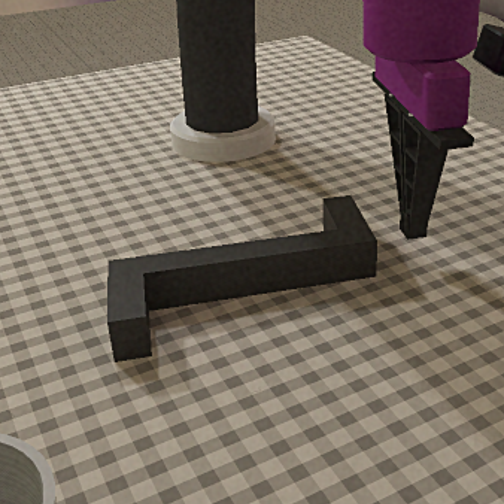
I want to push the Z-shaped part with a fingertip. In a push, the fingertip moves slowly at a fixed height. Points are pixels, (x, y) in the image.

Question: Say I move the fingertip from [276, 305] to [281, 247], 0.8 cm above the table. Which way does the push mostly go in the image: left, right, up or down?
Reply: up

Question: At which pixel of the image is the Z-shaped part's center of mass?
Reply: [246, 268]

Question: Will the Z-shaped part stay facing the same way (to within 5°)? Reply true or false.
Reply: false
